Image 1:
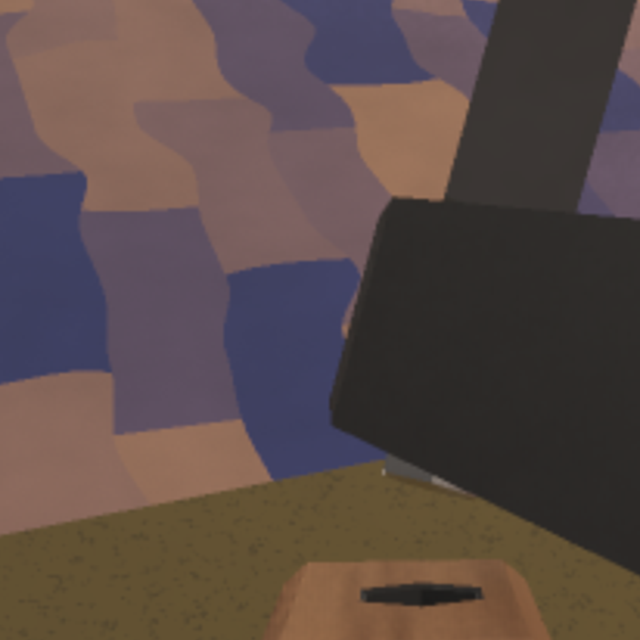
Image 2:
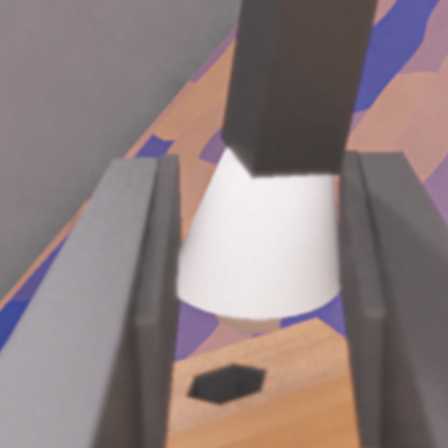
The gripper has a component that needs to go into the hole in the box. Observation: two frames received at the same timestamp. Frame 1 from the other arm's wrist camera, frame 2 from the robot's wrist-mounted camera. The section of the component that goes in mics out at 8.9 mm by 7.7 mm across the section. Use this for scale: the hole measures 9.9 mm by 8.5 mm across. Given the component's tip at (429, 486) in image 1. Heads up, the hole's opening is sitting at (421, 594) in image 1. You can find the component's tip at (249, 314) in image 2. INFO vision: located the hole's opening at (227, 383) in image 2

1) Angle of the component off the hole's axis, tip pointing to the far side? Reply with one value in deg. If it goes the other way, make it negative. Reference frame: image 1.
-11
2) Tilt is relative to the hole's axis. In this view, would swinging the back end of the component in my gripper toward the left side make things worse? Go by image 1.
No
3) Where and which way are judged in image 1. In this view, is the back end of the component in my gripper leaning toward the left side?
No
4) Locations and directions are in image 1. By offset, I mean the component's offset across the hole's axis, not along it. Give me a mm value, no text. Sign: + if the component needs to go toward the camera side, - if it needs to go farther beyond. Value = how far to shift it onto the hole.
3.7
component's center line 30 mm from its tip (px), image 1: (529, 132)
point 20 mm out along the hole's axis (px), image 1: (419, 333)
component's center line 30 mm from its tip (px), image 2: (291, 89)
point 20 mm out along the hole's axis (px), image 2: (207, 224)
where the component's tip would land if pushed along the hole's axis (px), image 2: (257, 376)
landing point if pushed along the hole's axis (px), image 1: (430, 585)
